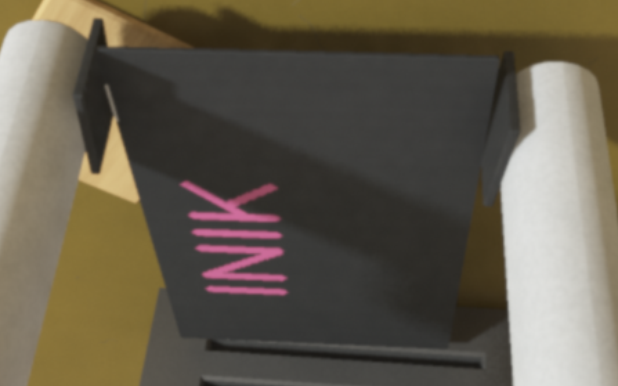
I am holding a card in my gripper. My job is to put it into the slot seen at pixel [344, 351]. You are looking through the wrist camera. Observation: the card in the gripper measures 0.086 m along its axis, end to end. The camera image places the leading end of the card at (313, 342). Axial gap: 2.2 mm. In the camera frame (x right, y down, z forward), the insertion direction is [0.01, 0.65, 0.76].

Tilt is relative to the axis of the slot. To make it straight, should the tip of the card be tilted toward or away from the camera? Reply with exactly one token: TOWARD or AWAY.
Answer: TOWARD
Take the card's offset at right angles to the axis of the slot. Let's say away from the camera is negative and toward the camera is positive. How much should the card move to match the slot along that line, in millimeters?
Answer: +0.9 mm
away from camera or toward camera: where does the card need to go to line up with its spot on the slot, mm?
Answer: toward camera, 0.9 mm
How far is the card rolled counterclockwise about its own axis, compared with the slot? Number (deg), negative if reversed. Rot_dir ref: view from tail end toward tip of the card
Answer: 0.9
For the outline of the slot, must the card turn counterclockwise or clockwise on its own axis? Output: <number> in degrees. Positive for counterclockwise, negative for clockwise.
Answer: -0.9
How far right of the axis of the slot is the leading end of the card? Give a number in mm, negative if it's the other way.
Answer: -6.4
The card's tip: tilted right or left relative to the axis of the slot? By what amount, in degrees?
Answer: Right, 1.2 degrees
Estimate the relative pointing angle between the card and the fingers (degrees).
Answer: 91.2 degrees
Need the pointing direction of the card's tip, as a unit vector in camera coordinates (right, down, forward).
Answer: [0.03, 0.62, 0.78]
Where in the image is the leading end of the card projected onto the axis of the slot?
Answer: (344, 346)
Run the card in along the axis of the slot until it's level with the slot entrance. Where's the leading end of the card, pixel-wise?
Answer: (313, 347)
